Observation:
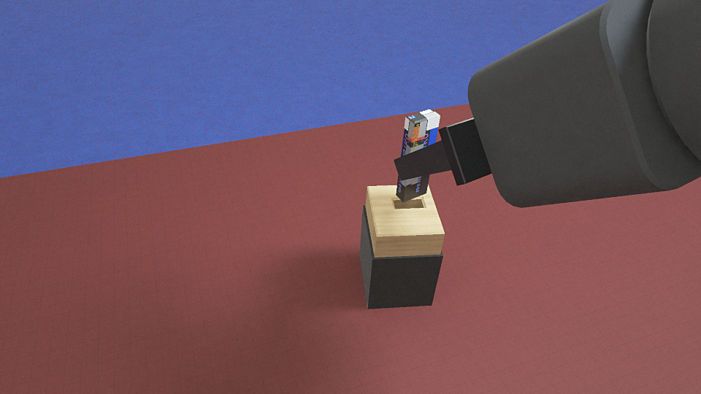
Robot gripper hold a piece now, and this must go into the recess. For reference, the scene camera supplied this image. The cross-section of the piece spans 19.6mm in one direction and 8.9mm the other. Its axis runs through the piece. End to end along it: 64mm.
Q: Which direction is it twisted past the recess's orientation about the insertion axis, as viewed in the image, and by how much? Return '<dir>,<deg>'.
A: counterclockwise,25
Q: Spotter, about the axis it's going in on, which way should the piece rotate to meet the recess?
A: Clockwise
